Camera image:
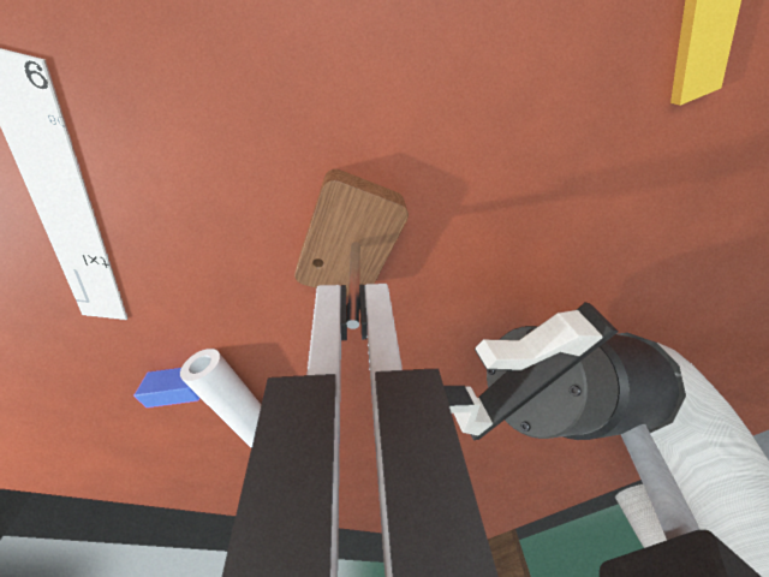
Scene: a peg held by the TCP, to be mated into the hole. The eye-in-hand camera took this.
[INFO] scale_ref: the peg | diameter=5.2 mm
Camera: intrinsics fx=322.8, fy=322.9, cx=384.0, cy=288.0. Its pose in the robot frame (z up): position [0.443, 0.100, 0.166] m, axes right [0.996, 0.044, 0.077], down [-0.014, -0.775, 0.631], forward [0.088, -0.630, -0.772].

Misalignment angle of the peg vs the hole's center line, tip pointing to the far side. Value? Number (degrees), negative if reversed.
-4
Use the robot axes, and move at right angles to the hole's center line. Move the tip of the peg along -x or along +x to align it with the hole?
-x
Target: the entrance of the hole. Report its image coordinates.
(318, 263)
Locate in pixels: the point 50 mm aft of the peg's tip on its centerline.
(353, 315)
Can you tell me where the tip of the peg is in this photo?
(355, 245)
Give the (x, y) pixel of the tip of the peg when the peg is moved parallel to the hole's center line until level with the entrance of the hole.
(355, 243)
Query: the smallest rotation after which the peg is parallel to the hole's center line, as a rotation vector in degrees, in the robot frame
[-3, 2, 0]
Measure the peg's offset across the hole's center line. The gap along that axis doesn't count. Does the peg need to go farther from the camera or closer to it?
Farther from the camera, by 14.8 mm.
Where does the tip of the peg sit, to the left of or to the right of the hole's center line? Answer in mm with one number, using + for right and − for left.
19.4
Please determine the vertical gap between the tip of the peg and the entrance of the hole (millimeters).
2.1 mm
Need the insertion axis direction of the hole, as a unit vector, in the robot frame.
[0.00, 0.00, -1.00]
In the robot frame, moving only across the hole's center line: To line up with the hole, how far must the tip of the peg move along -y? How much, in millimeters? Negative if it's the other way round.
12.7
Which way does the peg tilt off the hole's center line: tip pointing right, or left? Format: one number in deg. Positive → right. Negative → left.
1
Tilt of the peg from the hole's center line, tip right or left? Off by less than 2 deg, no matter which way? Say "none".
none
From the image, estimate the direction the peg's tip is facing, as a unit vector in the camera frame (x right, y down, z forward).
[-0.04, -0.68, 0.73]
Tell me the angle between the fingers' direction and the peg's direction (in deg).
6 deg
